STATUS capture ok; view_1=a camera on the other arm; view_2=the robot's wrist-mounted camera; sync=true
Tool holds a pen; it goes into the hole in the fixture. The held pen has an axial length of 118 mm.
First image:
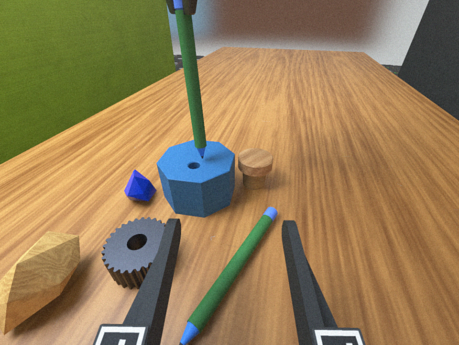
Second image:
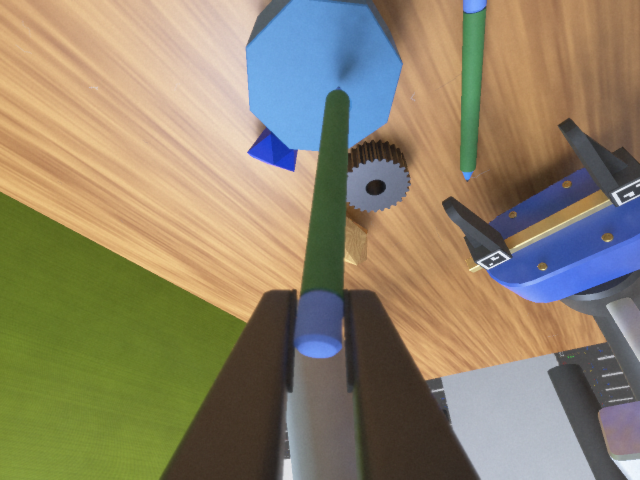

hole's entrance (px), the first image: x=194, y=164
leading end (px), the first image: x=202, y=158
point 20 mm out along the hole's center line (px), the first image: x=191, y=144
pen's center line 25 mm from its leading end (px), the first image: x=199, y=131
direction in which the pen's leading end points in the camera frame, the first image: [0.04, 0.84, 0.54]
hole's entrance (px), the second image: x=339, y=105
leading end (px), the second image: x=338, y=87
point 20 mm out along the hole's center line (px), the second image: x=340, y=128
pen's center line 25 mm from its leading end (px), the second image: x=336, y=117
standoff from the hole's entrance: 2.5 mm
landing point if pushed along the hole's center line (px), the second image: x=338, y=85
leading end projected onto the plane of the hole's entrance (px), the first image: x=202, y=160
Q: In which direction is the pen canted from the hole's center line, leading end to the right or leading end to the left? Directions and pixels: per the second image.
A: right
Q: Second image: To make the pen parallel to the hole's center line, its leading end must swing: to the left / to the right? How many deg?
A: 4.2 deg left
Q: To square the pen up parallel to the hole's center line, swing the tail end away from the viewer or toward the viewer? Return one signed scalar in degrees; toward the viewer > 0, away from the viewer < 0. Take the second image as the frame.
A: -0.8
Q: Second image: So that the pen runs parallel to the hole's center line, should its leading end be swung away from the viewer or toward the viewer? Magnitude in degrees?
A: 0.8 deg toward
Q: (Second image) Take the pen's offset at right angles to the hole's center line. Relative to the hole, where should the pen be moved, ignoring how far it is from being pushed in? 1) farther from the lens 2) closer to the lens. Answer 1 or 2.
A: 1
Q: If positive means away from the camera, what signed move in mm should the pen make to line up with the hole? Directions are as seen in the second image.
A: +9.3 mm
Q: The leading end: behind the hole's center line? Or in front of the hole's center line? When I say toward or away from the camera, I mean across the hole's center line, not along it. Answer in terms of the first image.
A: behind
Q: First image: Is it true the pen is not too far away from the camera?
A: No
